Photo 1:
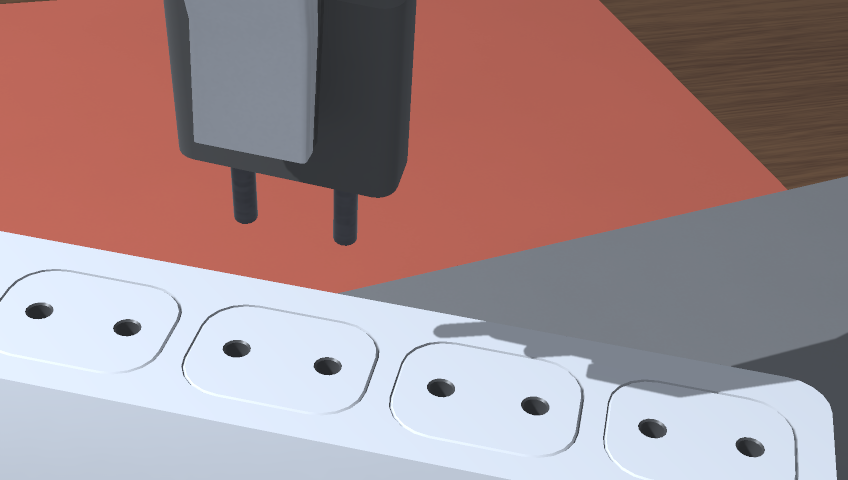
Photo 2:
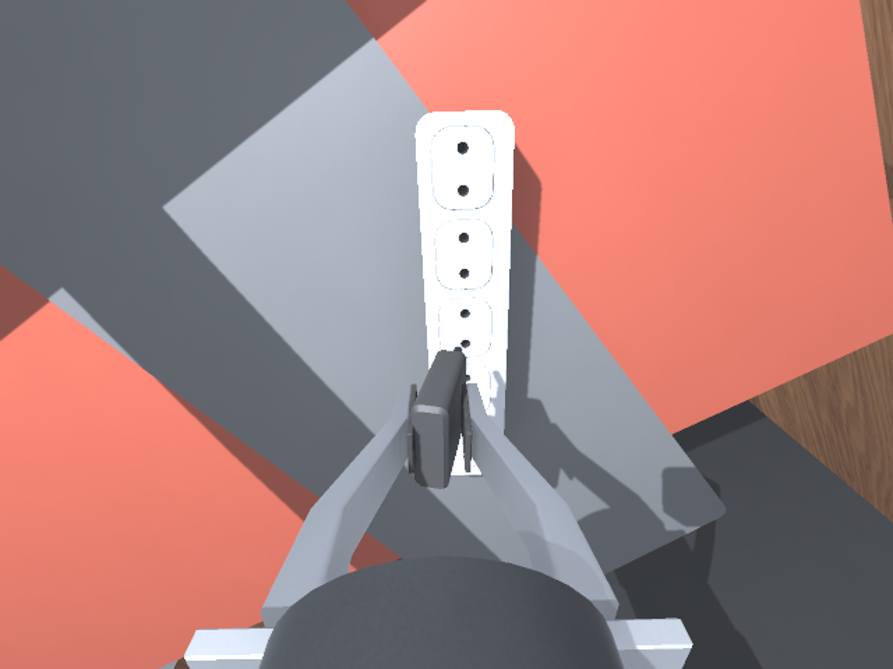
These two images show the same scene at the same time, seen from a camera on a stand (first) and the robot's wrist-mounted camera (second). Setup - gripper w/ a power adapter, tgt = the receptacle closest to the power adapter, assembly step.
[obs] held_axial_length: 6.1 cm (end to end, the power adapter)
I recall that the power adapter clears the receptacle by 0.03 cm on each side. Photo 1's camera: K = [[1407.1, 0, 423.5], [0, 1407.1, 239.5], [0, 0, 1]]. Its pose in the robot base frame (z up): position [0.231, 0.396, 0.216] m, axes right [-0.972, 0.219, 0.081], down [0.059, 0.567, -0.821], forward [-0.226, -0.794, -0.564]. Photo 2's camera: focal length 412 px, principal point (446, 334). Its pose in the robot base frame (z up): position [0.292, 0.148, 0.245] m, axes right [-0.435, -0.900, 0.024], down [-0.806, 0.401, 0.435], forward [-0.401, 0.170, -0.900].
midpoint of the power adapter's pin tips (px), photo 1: (295, 228)
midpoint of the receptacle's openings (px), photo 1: (282, 357)
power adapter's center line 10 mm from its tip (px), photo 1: (294, 189)
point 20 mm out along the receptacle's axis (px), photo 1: (284, 277)
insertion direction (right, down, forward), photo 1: [-0.08, 0.82, 0.56]
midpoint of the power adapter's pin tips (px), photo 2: (458, 366)
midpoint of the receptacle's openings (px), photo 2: (465, 329)
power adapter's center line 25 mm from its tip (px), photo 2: (448, 395)
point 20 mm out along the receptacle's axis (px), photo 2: (467, 345)
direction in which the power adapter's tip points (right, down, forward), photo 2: [0.20, -0.44, 0.87]
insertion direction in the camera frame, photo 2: [-0.02, -0.43, 0.90]
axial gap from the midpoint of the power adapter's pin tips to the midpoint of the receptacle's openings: 0.0360 m
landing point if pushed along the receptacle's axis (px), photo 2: (455, 334)
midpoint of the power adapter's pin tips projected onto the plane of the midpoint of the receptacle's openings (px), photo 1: (290, 378)

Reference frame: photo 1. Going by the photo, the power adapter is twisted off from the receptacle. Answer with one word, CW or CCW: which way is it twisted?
CW

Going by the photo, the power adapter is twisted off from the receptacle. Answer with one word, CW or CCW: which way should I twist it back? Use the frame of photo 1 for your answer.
CCW

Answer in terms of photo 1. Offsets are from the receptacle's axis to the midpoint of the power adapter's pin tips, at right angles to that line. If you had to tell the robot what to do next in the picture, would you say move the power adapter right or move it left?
I'd say move it left.

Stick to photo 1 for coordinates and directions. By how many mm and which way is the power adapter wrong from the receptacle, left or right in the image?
1.7 mm right

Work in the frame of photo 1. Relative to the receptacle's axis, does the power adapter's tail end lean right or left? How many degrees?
2° left

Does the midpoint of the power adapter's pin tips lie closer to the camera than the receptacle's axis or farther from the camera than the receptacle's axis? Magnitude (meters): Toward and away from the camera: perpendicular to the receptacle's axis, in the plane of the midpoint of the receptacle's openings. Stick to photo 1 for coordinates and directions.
0.0064 m closer

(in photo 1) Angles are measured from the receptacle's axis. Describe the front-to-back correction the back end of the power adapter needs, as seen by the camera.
Leaning away from the camera

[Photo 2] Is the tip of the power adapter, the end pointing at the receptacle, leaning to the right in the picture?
Yes

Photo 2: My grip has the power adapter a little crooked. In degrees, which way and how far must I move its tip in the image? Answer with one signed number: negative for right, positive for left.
13°

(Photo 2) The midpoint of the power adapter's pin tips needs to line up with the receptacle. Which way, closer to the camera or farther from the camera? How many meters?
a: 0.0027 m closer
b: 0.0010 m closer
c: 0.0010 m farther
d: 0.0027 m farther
a

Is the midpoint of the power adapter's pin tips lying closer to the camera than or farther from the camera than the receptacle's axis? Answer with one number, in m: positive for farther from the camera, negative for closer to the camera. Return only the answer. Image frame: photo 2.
0.0027
